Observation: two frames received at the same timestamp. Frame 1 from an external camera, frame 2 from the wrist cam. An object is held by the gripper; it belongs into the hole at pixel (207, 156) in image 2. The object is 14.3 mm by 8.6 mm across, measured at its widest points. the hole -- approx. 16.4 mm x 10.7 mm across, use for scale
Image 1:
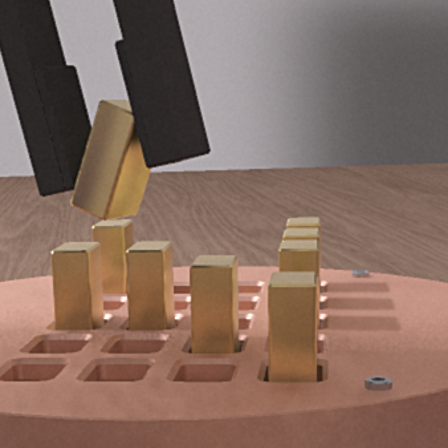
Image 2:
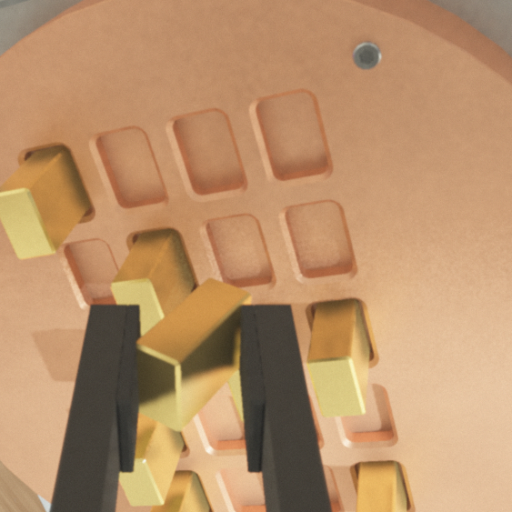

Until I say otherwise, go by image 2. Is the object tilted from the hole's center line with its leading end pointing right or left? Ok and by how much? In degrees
Right, 18.8°
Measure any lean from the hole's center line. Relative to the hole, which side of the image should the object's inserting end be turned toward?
Left
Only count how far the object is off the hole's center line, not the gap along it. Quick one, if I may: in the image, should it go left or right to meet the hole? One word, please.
left
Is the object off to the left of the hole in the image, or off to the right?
It's off to the right.
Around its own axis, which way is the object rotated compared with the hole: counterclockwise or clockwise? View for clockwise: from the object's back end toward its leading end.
Clockwise
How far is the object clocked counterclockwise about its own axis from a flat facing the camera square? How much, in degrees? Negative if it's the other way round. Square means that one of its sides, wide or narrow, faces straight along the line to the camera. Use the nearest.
33.9
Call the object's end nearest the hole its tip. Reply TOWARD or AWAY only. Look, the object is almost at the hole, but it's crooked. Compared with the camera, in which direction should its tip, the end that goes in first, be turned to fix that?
AWAY
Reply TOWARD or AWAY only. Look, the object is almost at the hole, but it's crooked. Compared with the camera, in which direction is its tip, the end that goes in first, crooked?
TOWARD
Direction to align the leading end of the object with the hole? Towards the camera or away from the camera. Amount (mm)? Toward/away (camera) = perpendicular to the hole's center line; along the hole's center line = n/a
Towards, 12 mm
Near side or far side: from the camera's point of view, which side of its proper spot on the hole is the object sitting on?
Far side
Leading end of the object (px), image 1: [103, 210]
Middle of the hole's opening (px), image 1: [116, 369]
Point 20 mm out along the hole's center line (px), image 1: [112, 263]
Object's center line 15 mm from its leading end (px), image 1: [125, 138]
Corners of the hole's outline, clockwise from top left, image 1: [97, 359], [151, 359], [137, 380], [79, 380]
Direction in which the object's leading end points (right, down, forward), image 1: [-0.31, 0.88, 0.35]
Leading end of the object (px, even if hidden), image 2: [229, 317]
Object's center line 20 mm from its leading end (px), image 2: [160, 384]
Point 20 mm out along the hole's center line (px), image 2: [181, 204]
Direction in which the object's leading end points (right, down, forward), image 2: [0.56, -0.45, 0.70]
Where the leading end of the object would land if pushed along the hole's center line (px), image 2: [256, 237]
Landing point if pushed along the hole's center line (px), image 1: [110, 346]
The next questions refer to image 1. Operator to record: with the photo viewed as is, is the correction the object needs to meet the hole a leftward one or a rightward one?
Rightward
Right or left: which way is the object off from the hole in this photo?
It's off to the left.
